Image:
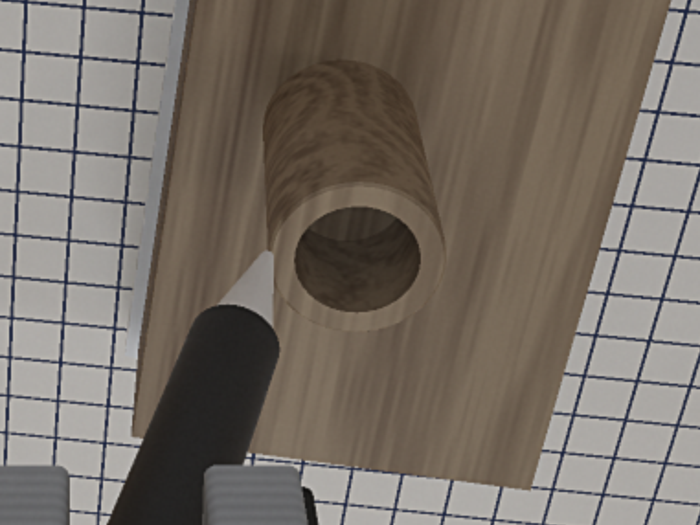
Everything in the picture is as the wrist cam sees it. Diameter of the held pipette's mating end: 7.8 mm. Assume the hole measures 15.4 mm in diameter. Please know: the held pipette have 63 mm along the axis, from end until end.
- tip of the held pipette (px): (267, 256)
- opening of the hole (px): (357, 260)
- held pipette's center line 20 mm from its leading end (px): (229, 356)
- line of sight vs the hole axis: 33 degrees
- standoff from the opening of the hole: 10.9 mm
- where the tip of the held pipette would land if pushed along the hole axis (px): (265, 207)

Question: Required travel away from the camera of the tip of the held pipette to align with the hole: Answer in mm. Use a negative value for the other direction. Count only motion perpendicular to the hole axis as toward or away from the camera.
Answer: 8.5

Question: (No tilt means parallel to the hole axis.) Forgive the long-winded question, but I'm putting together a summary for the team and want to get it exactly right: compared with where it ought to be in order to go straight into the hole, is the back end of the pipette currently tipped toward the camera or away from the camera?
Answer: Toward

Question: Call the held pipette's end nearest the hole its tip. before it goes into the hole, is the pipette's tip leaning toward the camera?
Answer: no

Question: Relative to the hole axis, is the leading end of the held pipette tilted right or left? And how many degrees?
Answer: 13 degrees right

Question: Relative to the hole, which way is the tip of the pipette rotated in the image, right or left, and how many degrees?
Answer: Right, 13 degrees
